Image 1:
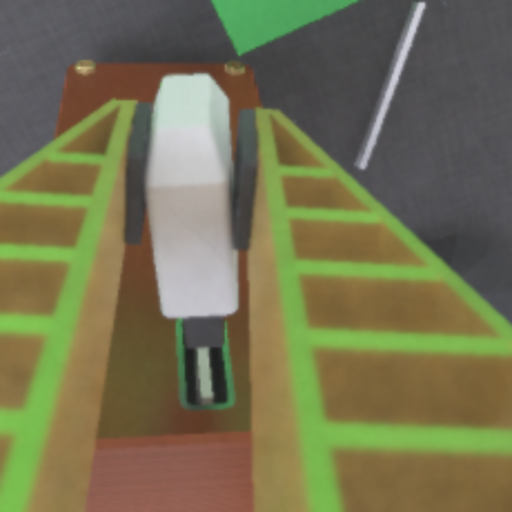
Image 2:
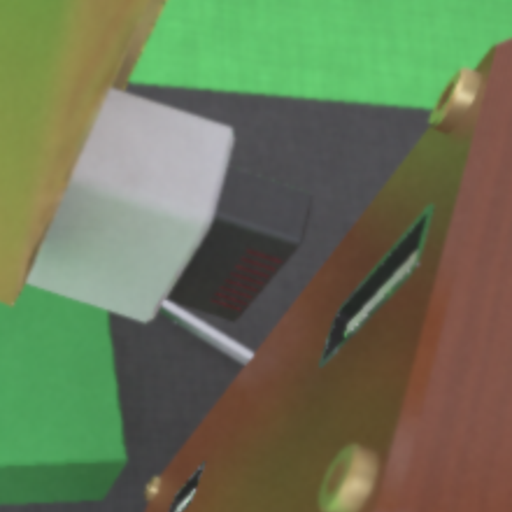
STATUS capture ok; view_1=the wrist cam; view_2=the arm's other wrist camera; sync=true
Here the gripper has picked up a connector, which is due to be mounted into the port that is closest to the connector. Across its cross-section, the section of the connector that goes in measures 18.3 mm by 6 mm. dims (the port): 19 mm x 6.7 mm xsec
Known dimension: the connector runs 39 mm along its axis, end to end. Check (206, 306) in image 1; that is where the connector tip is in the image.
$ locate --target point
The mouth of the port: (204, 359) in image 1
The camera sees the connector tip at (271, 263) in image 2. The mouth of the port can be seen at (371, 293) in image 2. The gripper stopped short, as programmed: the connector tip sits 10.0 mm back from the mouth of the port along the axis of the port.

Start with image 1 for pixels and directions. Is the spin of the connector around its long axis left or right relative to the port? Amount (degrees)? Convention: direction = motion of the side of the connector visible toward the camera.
5.1 deg left
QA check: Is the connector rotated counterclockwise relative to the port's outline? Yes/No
No
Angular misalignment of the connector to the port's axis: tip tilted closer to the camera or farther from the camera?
Farther
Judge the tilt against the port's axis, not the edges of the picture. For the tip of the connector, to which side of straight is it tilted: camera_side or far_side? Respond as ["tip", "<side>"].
["tip", "far_side"]
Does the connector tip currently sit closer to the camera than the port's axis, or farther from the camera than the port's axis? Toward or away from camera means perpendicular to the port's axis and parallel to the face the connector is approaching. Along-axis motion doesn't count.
Farther
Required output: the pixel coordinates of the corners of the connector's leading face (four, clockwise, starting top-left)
(189, 268), (224, 266), (224, 347), (185, 350)
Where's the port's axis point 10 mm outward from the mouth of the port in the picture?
(206, 314)
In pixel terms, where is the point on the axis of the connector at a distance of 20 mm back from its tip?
(196, 208)
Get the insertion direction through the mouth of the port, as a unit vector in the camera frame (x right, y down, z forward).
[-0.06, 0.88, 0.48]
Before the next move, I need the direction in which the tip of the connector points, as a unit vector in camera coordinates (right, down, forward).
[0.05, 0.86, 0.51]
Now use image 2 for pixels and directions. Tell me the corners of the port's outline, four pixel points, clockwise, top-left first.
(429, 210), (414, 266), (322, 362), (337, 314)
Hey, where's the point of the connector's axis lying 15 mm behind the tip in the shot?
(132, 218)
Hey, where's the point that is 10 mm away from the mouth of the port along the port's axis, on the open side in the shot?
(277, 254)
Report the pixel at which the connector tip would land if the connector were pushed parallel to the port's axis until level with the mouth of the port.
(362, 301)
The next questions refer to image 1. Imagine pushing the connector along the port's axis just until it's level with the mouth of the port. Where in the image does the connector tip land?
(203, 351)
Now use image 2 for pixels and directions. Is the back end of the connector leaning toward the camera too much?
Yes
